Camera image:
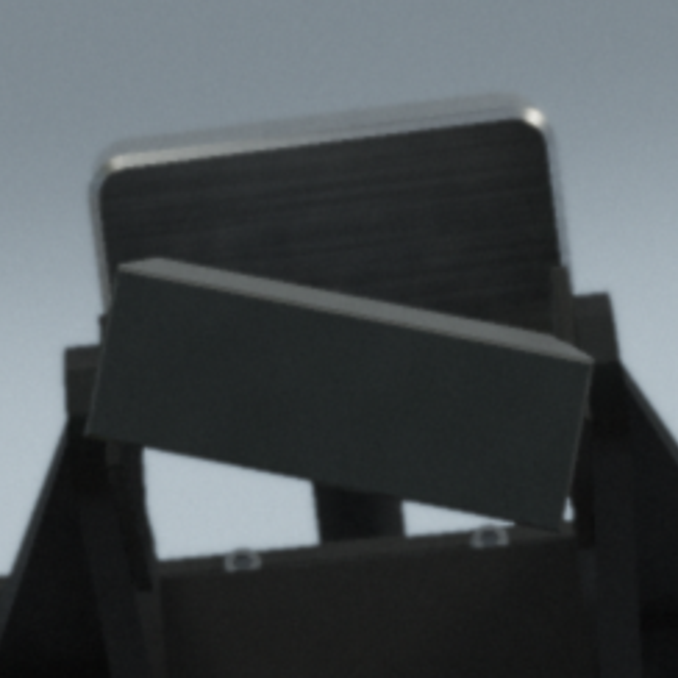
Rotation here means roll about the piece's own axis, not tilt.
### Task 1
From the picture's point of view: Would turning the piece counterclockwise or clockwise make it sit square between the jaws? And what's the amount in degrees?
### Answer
17° counterclockwise
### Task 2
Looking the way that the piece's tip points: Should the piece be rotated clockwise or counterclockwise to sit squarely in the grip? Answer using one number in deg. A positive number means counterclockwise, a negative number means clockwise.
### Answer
-17
